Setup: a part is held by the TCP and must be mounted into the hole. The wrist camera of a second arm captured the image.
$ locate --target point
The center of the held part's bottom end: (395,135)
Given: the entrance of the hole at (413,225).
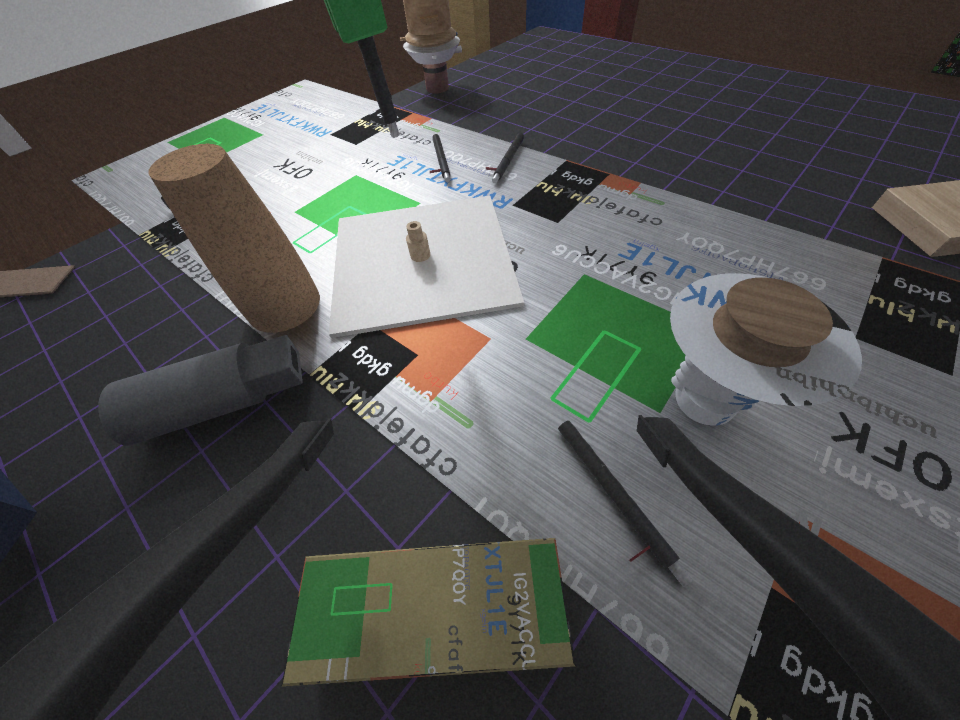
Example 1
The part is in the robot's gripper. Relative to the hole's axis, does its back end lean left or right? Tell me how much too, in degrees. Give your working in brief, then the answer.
Tip at (395,135)
30 mm back along its center line: (371,59)
If it were straight, that would be at (377,57)
The difference has a component of 6.2 px left
At about 2.49 px/mm, that's 6.2 / 2.49 = 2.5 mm
Its back end leans asin(2.5 / 30) = 5° that way, so its tip points right
So: left, 5 degrees
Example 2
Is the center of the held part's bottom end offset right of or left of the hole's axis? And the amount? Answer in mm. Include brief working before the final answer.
Tip at (395,135), hole at (413,225)
Gap along the axis ≈ 48.2 mm
Pushed straight in, it lands at (415,224)
Its miss has a component of 2.4 px right
Scale that way ≈ 1.77 px/mm
Offset = 2.4 / 1.77 = 1.4 mm
So: right, 1.4 mm
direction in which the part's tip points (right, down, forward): [0.14, 0.54, 0.83]
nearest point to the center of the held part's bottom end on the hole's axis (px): (392,136)
